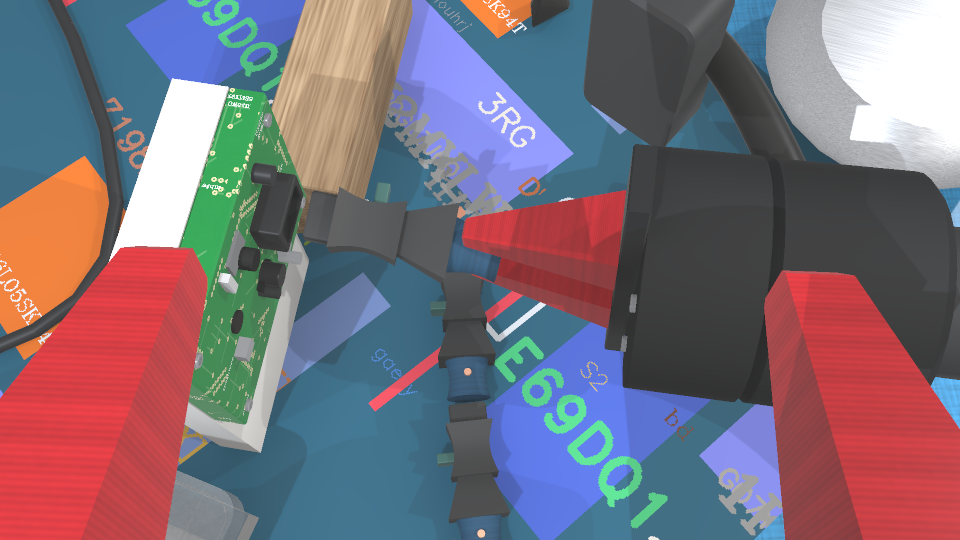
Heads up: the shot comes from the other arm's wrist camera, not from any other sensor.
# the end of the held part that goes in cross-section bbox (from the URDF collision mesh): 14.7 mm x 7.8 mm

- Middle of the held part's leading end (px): (308, 215)
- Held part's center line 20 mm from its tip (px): (374, 229)
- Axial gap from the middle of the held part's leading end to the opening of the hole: 5.0 mm
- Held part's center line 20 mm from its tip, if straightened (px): (374, 225)
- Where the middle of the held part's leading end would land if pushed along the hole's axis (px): (292, 212)
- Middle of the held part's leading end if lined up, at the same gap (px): (308, 216)
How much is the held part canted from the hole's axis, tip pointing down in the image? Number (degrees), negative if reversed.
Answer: -3
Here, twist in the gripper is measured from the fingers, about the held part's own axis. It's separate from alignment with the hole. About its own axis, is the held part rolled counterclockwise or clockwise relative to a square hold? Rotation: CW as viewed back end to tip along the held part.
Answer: Counterclockwise
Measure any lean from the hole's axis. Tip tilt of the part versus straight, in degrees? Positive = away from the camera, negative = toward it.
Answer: -7°
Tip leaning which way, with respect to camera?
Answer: Toward the camera.
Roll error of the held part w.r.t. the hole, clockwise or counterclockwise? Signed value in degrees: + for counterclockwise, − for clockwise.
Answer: 15
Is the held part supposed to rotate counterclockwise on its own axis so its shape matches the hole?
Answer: No
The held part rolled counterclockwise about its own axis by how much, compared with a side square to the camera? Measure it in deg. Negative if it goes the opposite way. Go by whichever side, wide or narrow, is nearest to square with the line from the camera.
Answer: -7
